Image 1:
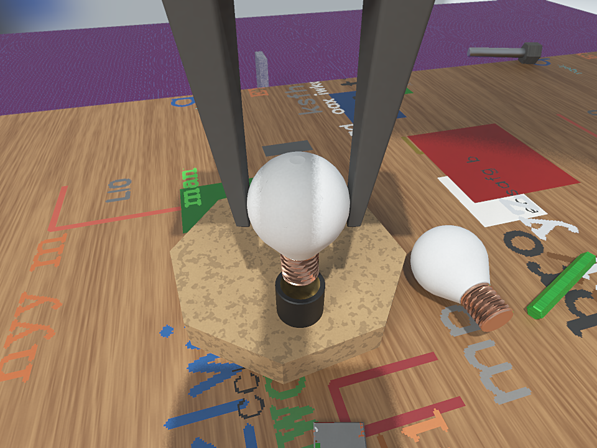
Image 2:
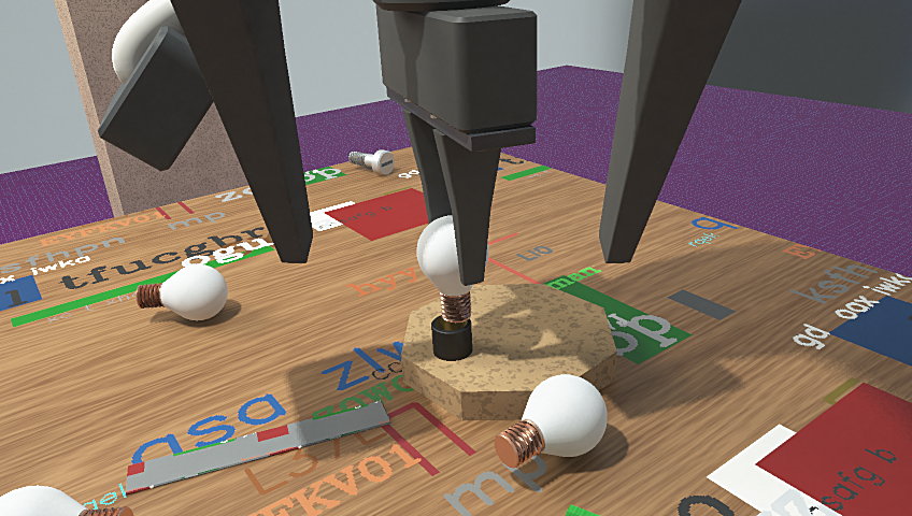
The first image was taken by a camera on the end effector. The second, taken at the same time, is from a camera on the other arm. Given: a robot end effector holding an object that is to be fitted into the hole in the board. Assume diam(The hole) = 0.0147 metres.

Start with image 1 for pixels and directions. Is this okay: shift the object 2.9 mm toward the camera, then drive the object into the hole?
Yes. It's already straight, so go ahead.
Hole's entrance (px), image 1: (300, 283)
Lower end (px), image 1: (300, 272)
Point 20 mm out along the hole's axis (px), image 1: (300, 244)
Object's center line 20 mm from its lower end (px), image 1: (299, 232)
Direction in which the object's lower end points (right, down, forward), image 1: [0.02, 0.75, 0.66]
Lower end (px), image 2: (456, 316)
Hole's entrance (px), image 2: (451, 322)
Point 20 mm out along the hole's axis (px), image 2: (448, 283)
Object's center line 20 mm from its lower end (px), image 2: (454, 277)
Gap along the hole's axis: 2.6 mm
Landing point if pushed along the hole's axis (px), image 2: (457, 321)
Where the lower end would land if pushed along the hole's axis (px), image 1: (300, 277)
